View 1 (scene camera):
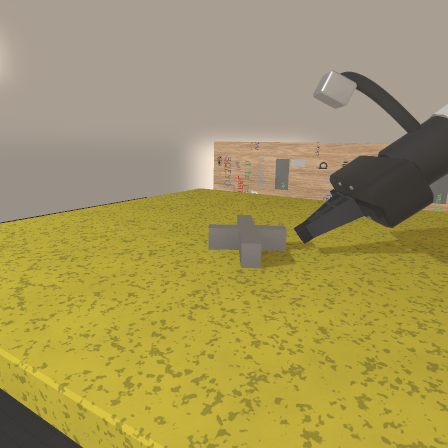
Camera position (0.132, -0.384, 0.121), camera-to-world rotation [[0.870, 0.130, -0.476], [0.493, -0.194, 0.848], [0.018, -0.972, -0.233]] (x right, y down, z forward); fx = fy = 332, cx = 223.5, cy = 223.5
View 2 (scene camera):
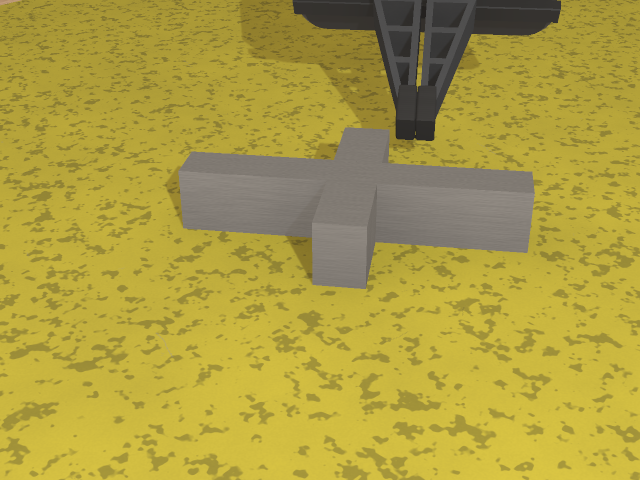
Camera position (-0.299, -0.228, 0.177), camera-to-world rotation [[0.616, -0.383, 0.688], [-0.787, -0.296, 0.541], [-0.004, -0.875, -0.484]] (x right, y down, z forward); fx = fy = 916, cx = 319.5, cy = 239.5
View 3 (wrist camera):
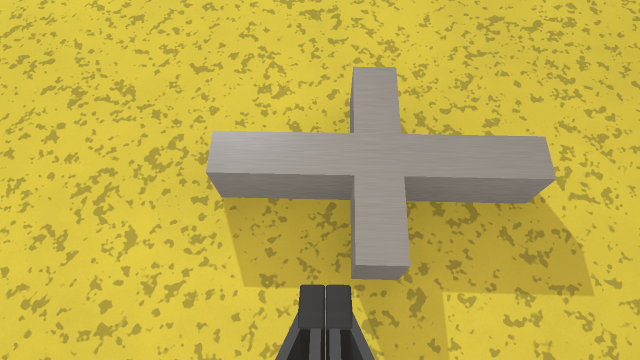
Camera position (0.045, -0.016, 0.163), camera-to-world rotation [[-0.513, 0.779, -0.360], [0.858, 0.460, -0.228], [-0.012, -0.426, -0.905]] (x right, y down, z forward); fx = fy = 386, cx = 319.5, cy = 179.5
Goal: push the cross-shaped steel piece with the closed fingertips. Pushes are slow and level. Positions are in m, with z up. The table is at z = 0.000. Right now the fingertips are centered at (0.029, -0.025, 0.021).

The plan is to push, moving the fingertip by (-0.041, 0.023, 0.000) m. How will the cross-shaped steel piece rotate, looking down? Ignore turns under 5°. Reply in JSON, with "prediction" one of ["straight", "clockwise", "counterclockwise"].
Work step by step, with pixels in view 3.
The push goes from (325, 301) to (431, 238).
In view 3, it goes mostly right.
The center of mass is at (374, 168). Projected to the push's height, it's at (376, 159).
The push's line passes below the center of mass.
Pushing right, below the center of mass, turns it counterclockwise.
Answer: {"prediction": "counterclockwise"}

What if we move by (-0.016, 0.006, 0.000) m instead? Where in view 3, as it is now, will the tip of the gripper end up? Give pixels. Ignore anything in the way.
(361, 271)

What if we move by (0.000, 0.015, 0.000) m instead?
(362, 324)

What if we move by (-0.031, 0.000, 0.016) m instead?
(370, 216)

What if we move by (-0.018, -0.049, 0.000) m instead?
(243, 197)

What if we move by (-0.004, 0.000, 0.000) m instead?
(331, 291)
